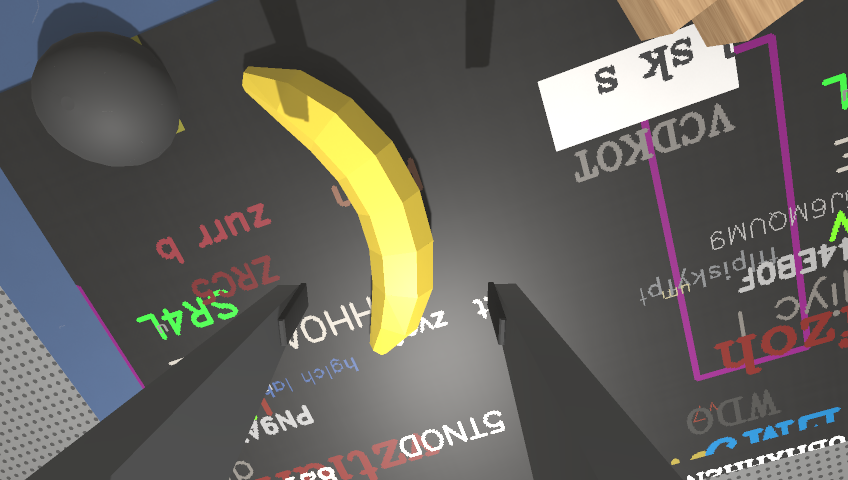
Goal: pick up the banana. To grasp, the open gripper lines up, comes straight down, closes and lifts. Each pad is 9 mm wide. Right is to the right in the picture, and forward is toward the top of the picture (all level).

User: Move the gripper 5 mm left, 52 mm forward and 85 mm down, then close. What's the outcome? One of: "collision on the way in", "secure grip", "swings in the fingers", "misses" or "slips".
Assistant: collision on the way in

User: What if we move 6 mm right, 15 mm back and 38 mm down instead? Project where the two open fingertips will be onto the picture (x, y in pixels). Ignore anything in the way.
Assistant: (347, 289) and (489, 288)

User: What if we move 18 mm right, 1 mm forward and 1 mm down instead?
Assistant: (363, 290) and (541, 289)

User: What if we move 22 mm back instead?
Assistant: (312, 352) and (484, 351)

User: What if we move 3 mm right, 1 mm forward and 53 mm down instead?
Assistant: (344, 241) and (480, 240)
